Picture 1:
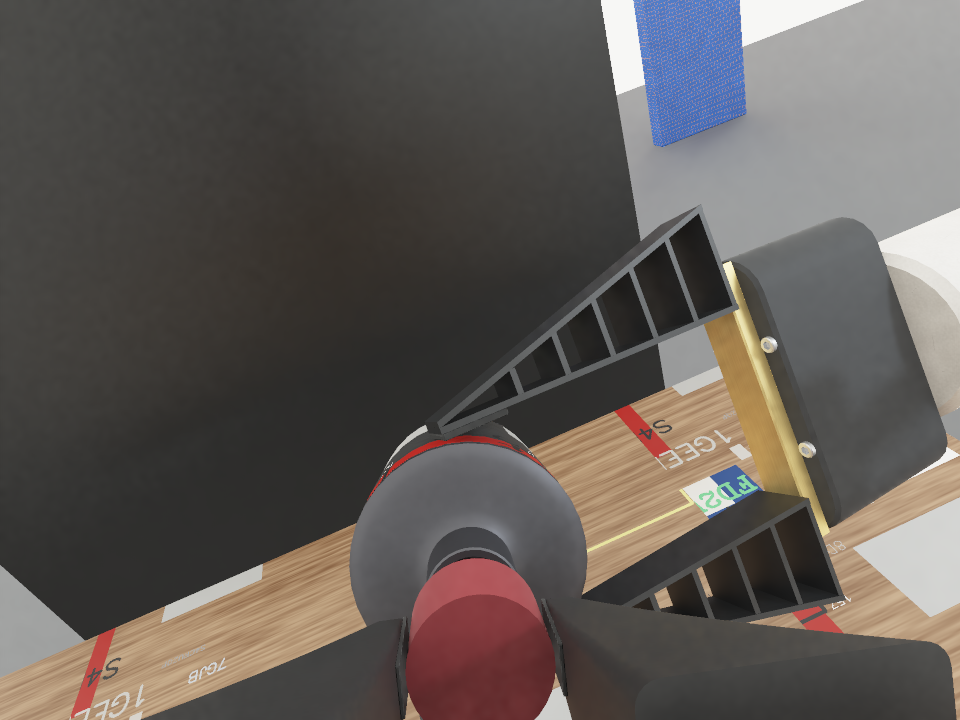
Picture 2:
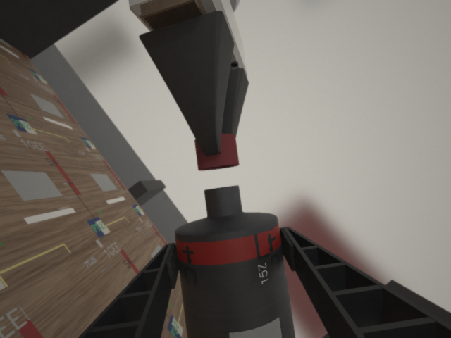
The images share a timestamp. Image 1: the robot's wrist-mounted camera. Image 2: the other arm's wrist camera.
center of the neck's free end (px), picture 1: [473, 596]
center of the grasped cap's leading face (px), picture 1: [475, 621]
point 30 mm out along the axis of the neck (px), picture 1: [482, 675]
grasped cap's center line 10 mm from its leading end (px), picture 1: [478, 647]
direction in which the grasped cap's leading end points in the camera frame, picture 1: [-0.06, 0.00, 1.00]
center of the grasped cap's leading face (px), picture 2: [218, 167]
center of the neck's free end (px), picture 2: [221, 187]
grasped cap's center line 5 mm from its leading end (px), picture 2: [217, 159]
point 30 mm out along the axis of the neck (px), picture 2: [214, 135]
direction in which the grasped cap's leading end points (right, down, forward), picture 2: [0.13, 0.99, -0.06]
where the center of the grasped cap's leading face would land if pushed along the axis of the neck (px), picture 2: [221, 187]
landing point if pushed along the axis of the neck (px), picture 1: [472, 596]
